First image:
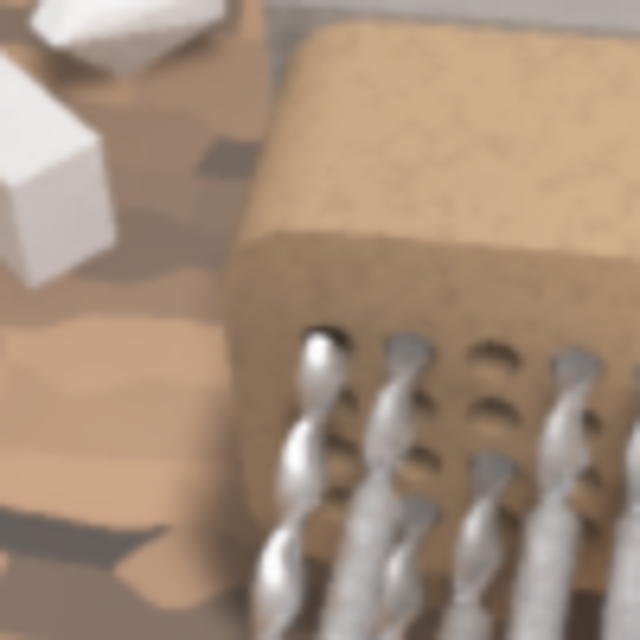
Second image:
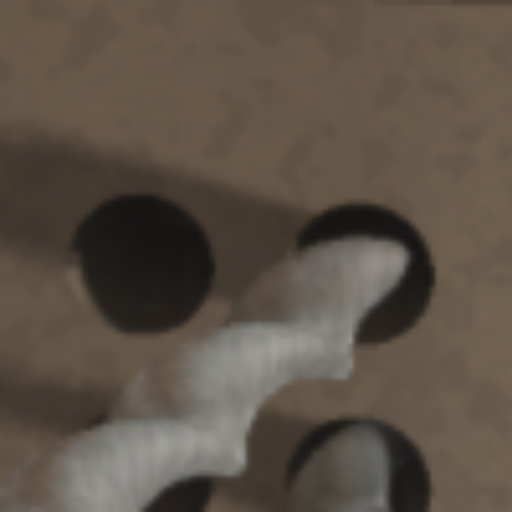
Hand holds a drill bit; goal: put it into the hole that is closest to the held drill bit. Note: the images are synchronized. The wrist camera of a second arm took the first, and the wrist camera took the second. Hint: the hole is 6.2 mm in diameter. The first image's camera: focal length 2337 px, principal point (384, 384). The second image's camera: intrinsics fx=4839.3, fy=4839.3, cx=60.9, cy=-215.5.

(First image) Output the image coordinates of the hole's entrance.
(327, 344)
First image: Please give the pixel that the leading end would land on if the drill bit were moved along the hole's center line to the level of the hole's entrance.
(329, 345)
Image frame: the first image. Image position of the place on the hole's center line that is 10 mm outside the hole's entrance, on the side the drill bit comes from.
(310, 410)
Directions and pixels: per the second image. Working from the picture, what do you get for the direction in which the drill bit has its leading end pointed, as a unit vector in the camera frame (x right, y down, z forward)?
[0.36, -0.16, 0.92]
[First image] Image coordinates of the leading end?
(328, 349)
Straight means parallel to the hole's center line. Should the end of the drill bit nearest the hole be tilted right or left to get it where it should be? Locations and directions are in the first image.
right
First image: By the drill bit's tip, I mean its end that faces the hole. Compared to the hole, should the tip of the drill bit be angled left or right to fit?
Right.
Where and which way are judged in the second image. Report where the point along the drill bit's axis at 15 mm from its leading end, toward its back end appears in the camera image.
(240, 380)
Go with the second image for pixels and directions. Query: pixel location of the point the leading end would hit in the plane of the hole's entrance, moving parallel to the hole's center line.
(357, 277)
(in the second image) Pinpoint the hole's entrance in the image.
(360, 274)
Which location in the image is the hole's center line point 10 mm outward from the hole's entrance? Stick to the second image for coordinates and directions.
(335, 342)
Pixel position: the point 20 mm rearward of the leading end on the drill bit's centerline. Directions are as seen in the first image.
(295, 507)
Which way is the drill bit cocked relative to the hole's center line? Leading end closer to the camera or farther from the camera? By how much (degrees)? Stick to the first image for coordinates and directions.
11 degrees closer
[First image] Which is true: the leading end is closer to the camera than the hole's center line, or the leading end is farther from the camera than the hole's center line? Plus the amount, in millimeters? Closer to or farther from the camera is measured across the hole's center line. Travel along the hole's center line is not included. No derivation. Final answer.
0.1 mm farther
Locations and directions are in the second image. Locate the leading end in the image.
(356, 281)
